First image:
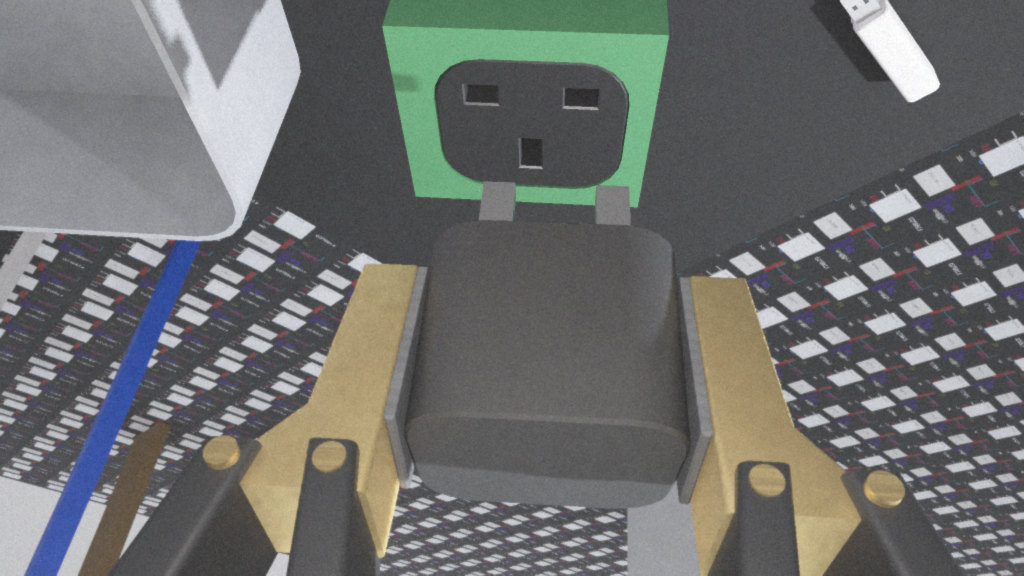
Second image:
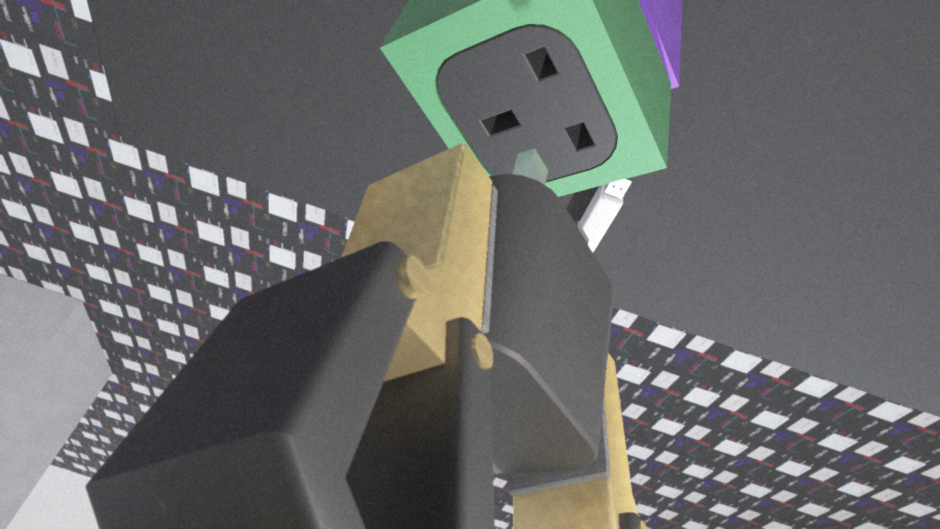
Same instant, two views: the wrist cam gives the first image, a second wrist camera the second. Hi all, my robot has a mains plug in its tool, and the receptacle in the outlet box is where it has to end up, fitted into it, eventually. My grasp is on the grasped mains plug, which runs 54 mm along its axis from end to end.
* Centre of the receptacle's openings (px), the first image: [530, 129]
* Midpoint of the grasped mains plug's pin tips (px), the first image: [554, 220]
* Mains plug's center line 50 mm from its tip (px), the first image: [545, 447]
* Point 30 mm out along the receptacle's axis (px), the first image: [520, 230]
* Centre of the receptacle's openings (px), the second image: [526, 114]
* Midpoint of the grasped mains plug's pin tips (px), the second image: [518, 207]
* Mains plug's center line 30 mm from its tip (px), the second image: [492, 311]
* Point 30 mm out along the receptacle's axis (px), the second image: [502, 195]
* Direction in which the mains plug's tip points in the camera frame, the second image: [0.21, -0.75, 0.63]
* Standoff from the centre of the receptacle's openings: 27 mm
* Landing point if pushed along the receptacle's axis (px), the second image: [536, 135]
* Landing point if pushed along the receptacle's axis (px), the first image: [560, 132]
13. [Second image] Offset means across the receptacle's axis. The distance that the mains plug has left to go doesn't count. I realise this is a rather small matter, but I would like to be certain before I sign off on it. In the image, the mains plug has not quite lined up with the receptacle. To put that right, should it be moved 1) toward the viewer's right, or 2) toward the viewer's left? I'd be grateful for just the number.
2
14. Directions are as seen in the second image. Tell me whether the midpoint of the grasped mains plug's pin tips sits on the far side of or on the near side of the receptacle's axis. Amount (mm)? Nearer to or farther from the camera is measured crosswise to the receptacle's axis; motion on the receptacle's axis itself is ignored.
Far side, 5 mm
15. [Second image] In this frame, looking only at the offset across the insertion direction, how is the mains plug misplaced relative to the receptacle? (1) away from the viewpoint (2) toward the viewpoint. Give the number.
1
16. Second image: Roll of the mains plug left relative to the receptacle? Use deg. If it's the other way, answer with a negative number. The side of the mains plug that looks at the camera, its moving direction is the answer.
0
